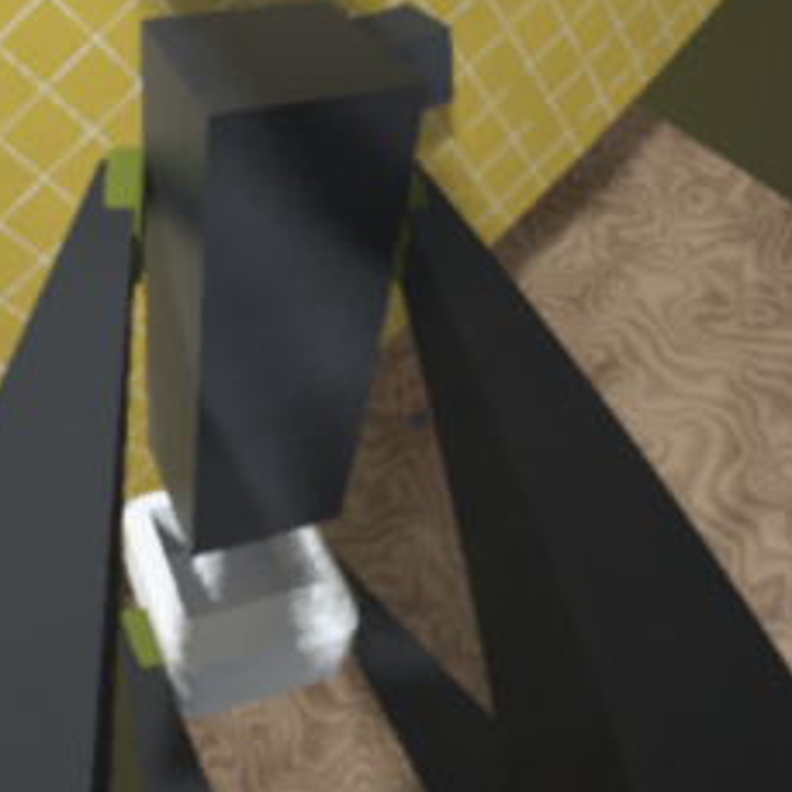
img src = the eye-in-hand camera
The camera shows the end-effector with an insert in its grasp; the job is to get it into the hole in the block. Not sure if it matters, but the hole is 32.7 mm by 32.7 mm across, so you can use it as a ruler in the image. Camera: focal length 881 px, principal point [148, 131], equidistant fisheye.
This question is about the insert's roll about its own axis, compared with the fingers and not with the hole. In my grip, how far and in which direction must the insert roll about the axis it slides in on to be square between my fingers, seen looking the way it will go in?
17° clockwise
